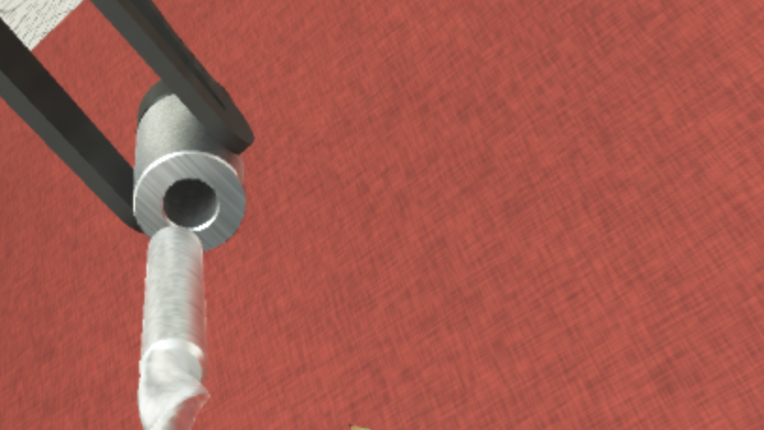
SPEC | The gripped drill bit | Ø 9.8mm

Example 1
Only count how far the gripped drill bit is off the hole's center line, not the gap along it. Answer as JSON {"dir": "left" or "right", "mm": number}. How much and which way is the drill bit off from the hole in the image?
{"dir": "left", "mm": 3.0}
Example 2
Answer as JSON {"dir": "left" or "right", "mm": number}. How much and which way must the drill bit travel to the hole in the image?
{"dir": "right", "mm": 3.0}
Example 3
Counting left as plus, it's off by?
3.0 mm
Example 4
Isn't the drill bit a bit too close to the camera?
No
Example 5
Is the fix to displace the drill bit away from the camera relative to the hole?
No
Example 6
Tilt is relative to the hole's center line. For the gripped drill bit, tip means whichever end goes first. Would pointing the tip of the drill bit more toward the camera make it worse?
No
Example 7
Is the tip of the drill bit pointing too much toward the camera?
No
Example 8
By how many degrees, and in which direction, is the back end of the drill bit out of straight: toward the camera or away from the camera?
9°, toward the camera
